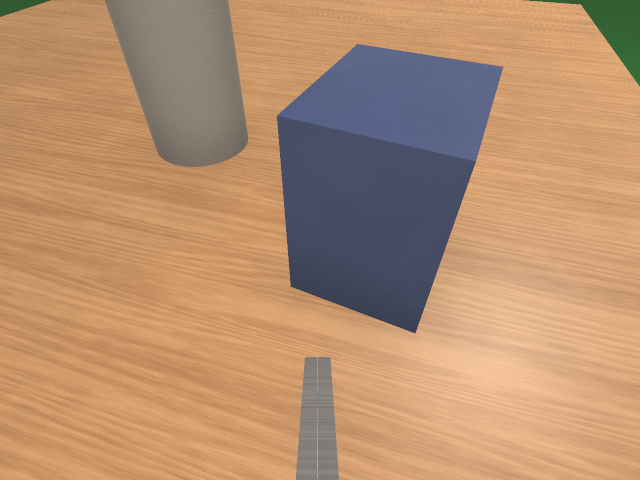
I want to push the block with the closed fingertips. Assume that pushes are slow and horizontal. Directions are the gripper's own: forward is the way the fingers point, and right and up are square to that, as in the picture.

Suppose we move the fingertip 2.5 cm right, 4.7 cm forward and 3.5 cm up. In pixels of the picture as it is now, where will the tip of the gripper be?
(366, 261)

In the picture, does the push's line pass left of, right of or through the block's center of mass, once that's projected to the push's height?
Through it

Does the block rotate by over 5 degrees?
No.

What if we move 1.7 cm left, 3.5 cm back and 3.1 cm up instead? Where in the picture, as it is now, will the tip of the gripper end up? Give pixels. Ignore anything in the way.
(262, 329)

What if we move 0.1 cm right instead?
(319, 369)

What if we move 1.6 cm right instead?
(356, 369)

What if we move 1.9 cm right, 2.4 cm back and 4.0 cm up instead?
(375, 290)
